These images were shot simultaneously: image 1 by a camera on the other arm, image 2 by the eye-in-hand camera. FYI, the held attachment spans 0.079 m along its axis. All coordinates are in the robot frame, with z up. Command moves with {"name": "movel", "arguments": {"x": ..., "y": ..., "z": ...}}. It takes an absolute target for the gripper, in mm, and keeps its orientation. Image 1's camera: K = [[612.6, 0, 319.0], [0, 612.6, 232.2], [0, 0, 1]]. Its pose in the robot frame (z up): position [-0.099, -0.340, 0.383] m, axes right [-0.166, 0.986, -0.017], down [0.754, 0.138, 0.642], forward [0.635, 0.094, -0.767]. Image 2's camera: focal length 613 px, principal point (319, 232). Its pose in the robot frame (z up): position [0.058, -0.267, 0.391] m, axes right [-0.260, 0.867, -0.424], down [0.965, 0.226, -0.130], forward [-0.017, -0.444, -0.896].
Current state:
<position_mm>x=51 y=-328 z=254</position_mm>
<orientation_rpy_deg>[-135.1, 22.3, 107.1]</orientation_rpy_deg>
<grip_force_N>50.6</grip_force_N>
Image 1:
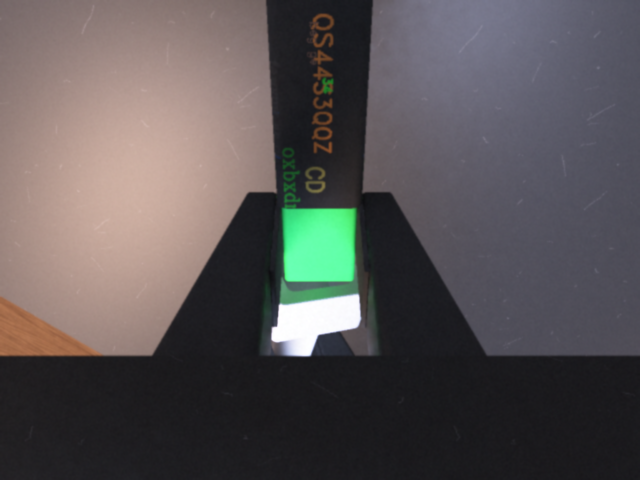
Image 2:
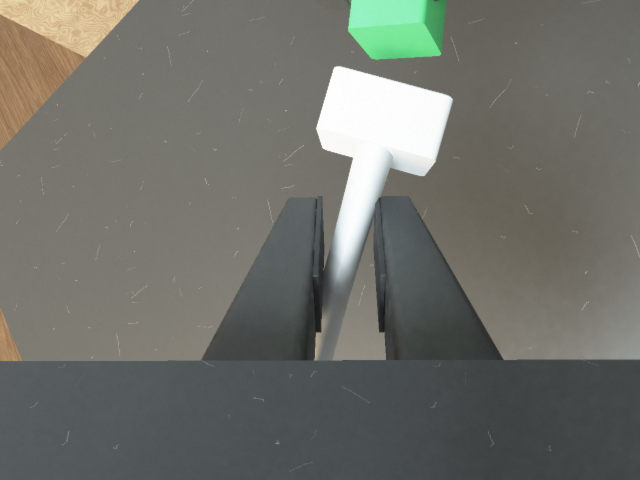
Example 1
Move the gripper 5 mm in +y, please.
{"name": "movel", "arguments": {"x": 51, "y": -323, "z": 254}}

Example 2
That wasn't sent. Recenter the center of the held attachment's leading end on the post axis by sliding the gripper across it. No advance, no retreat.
{"name": "movel", "arguments": {"x": 50, "y": -325, "z": 262}}

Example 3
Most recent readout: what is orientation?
[-135.1, 22.3, 107.1]
